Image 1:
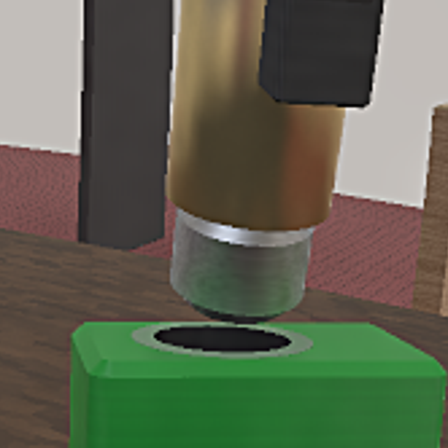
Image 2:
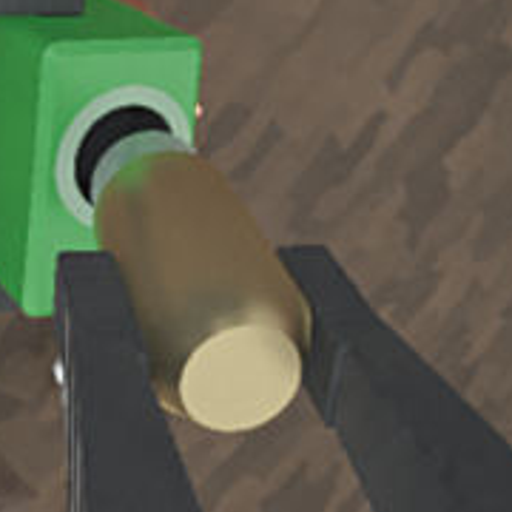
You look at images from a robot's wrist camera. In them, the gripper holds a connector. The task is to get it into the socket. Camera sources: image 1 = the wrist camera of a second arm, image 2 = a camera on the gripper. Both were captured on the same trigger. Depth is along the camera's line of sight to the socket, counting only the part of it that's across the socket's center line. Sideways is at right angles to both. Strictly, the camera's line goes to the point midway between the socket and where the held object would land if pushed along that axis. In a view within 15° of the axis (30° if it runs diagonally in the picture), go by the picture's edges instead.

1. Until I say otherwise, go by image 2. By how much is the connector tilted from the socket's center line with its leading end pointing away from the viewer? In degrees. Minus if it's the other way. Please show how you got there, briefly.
Leading end at [145, 179]
50 mm back along its center line: [231, 358]
If it were straight, that would be at [356, 338]
The difference has a component of 71.6 px toward the viewer
At about 6.03 px/mm, that's 71.6 / 6.03 = 11.9 mm
Its back end leans asin(11.9 / 50) = 14° that way, so its leading end points away from the viewer
Answer: 14

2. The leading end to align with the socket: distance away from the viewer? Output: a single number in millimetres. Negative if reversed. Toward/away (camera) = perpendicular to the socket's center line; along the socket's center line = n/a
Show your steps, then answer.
Image 2: leading end at [145, 179], socket at [125, 159]
Image 1: leading end at [234, 302], socket at [222, 338]
Let g be the gap along the axis, d the offset away from image 2's camera, and s the offset downward in image 2
s ≈ 0.6 mm
In image 2 it looks 4.1 mm out along the axis: 0.58 g + 0.82 d = 4.1
In image 1 it looks 4.6 mm out along the axis: 0.98 g + 0.18 d - 0.07 s = 4.6
Solving: g = 4.4 mm, d = 1.9 mm
Answer: -1.9
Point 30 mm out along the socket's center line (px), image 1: [229, 95]
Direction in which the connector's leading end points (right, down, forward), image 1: [-0.02, 0.86, 0.50]
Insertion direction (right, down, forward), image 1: [0.00, 0.98, 0.22]
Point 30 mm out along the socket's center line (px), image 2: [234, 240]
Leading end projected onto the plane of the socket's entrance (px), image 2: [131, 168]
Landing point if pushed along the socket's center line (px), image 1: [232, 336]

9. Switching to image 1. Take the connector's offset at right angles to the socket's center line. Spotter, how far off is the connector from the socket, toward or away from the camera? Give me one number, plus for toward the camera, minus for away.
-1.6 mm

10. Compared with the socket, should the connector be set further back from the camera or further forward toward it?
Further forward
